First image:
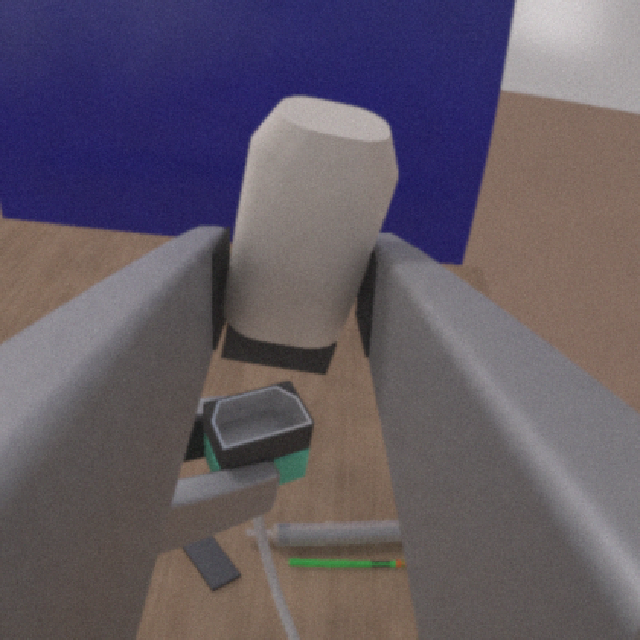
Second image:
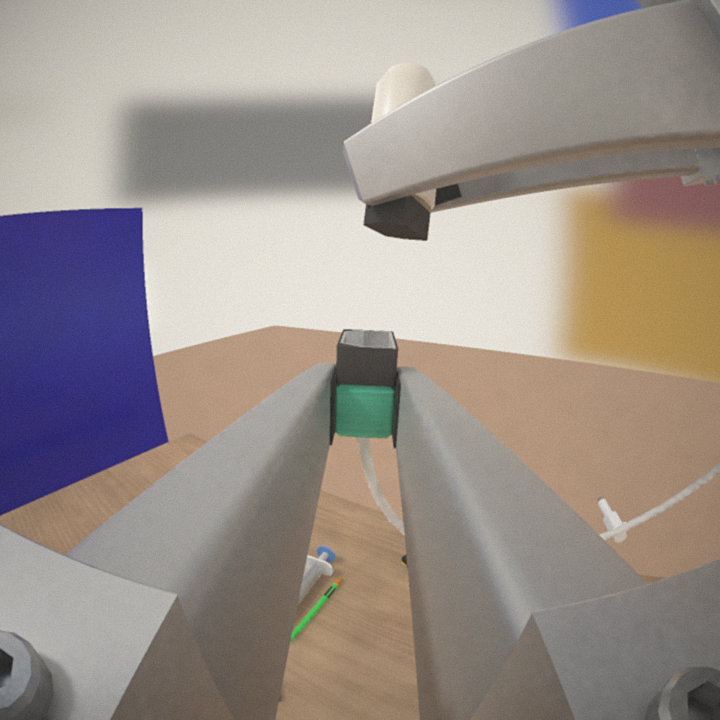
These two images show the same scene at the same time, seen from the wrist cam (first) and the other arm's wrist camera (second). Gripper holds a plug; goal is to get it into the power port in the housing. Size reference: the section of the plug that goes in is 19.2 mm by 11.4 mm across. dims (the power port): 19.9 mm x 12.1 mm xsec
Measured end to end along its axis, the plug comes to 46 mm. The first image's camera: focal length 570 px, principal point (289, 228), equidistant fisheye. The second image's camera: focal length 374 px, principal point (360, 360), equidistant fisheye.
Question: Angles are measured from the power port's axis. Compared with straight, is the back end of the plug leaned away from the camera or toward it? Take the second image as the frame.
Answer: Away from the camera

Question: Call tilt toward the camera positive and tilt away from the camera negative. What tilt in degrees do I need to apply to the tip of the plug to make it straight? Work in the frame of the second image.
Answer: -6°

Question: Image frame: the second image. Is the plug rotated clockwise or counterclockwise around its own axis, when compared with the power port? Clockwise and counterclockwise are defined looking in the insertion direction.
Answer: Clockwise

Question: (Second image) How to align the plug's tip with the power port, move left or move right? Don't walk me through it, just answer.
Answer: Left

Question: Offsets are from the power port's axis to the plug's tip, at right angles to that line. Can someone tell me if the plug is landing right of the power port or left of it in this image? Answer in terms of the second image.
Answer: It's landing right of it.

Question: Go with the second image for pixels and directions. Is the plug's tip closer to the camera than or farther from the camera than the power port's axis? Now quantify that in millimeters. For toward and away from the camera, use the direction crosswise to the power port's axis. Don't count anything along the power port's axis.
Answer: 0 mm
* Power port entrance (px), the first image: (257, 414)
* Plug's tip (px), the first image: (275, 345)
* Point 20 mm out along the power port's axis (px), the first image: (261, 353)
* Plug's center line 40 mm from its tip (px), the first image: (324, 157)
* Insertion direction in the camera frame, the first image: [-0.07, 0.84, 0.54]
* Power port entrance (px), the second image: (367, 337)
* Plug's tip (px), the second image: (394, 232)
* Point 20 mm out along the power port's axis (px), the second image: (371, 260)
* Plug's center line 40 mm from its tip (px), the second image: (410, 97)
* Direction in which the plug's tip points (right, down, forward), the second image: [-0.12, 0.98, 0.17]
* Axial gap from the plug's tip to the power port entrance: 28 mm
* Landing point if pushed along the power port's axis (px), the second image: (389, 338)
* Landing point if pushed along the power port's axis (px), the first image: (268, 432)

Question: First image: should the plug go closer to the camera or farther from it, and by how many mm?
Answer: farther from the camera, 5 mm

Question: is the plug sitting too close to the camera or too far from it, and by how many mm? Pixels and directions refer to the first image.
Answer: too close to the camera, 5 mm

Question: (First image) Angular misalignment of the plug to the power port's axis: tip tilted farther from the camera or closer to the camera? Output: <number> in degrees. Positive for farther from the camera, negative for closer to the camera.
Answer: 2

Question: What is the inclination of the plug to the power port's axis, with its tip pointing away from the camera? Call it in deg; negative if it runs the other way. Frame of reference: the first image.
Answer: 2
